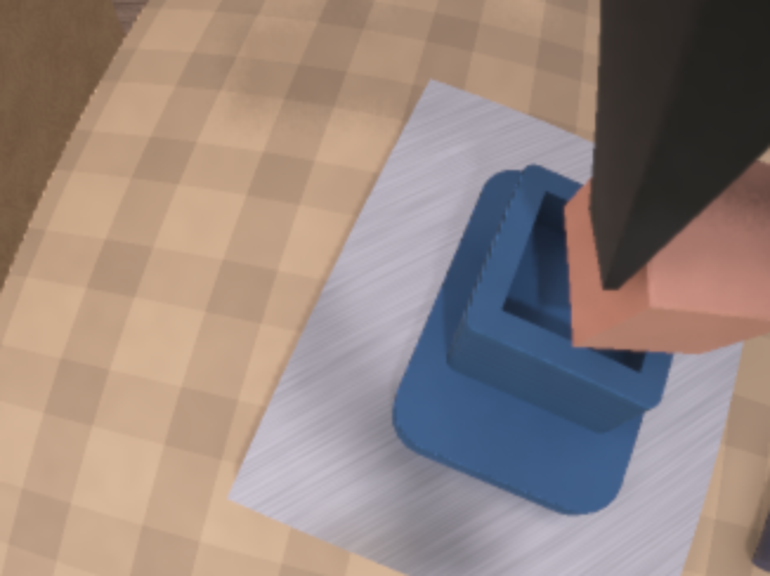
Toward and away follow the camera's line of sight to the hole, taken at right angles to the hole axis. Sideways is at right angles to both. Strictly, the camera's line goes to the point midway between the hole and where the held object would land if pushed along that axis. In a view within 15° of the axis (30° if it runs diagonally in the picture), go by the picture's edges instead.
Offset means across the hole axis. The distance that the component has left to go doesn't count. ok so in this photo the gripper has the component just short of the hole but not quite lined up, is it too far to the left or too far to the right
too far to the right

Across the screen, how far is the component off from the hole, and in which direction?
7 mm to the right

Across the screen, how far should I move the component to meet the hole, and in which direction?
7 mm to the left

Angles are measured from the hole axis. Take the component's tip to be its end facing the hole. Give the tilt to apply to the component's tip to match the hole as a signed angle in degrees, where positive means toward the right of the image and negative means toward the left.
+7°

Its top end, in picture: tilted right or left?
right

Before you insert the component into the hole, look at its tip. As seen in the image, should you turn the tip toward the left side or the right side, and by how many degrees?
The right side, 7 degrees

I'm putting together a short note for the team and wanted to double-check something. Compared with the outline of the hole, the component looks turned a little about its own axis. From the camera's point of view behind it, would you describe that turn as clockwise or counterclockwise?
Counterclockwise

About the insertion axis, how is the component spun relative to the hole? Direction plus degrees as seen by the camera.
CCW 23°

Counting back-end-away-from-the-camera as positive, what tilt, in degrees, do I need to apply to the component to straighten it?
4 degrees

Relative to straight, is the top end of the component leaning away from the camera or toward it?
It leans 4 degrees toward the camera.

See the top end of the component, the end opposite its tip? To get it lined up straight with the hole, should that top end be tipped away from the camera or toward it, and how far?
Away from the camera, 4 degrees.
